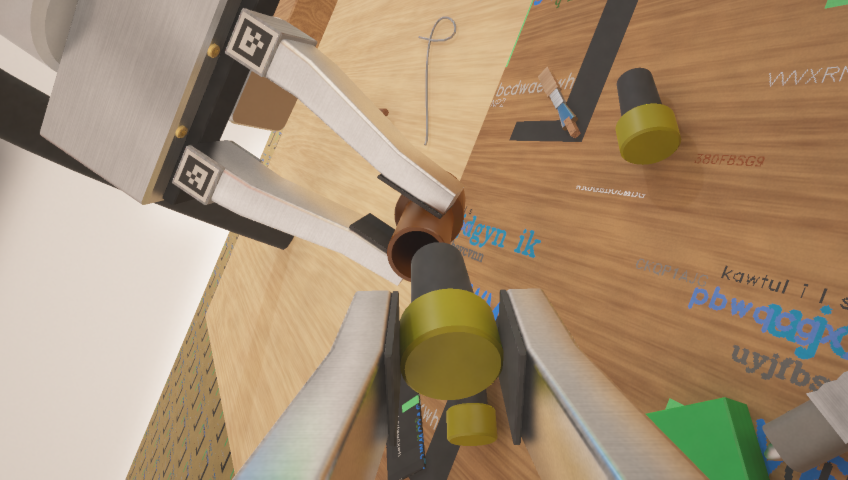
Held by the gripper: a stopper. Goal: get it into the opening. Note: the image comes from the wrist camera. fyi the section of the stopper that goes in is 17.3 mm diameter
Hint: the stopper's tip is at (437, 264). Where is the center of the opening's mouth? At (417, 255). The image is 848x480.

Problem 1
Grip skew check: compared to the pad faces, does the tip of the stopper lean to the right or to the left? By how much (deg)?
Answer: left, 4°

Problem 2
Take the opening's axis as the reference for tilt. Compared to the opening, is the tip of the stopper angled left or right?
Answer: Left.

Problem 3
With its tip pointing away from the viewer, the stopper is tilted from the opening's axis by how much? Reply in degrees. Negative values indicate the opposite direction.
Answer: -11

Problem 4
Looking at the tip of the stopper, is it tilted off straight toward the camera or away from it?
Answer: Toward

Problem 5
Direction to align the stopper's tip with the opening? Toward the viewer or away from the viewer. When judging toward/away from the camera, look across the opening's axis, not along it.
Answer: away

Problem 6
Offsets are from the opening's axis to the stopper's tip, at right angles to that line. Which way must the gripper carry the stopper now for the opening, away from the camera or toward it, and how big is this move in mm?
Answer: Away from the camera, 7.6 mm.

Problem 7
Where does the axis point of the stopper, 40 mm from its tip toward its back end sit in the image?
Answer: (452, 365)

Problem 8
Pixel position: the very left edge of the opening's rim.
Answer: (391, 249)

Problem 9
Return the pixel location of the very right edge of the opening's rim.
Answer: (442, 261)

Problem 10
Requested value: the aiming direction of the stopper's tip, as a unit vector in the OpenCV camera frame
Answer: [-0.07, -0.55, 0.84]

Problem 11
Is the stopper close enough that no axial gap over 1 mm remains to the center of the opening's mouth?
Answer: no

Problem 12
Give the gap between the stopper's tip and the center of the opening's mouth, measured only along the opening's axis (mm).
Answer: 21.1 mm

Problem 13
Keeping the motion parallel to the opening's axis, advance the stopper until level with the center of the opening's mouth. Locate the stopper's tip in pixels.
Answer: (442, 239)
